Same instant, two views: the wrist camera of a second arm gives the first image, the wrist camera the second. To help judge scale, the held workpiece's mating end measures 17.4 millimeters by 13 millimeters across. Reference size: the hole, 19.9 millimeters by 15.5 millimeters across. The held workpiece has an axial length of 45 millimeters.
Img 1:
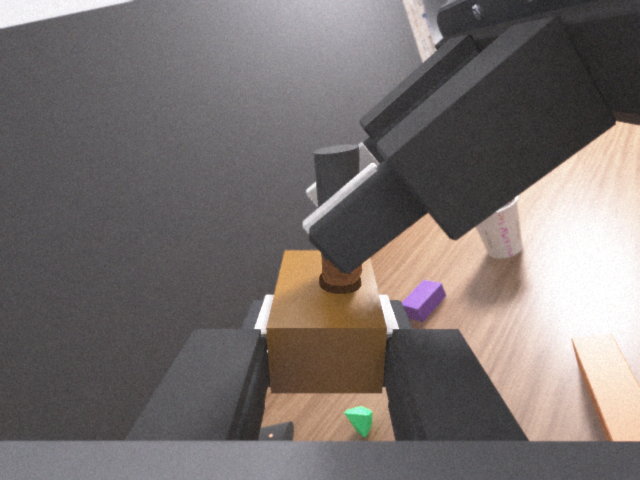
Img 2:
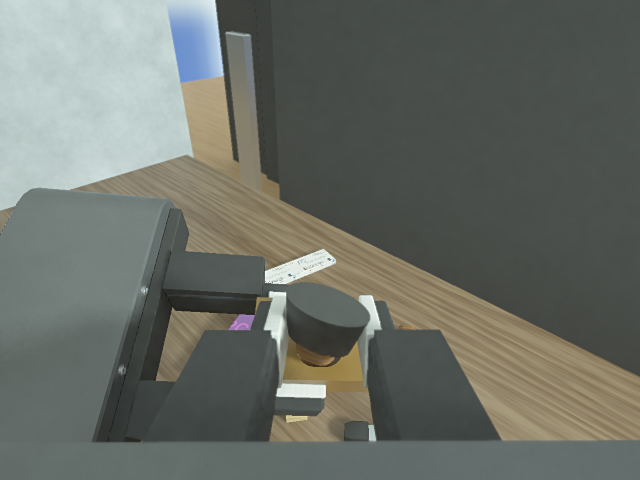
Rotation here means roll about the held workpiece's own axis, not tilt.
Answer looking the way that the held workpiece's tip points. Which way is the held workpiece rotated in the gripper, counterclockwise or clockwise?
clockwise
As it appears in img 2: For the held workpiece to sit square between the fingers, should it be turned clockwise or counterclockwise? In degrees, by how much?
counterclockwise, 20°
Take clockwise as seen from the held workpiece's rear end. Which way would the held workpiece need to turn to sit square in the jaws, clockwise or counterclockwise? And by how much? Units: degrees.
counterclockwise, 20°
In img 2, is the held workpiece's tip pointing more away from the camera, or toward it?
away
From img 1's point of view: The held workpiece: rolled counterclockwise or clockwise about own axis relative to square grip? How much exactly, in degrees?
clockwise, 20°
